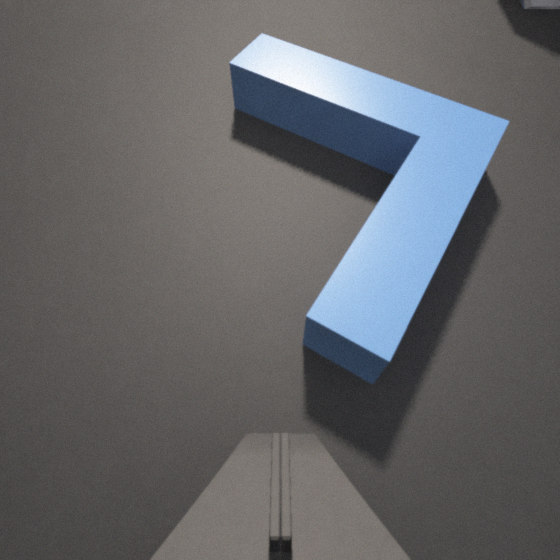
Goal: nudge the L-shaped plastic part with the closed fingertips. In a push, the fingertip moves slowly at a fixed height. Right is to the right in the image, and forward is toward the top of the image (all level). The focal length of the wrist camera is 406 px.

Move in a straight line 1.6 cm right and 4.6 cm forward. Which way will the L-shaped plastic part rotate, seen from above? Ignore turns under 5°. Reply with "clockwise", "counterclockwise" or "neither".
neither
